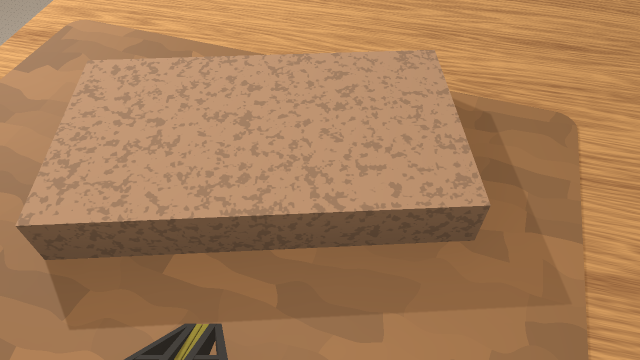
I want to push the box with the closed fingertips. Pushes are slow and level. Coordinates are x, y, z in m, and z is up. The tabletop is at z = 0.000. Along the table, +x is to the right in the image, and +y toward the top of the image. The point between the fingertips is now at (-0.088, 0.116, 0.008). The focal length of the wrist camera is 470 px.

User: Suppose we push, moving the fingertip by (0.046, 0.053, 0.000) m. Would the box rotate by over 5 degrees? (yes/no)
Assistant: yes
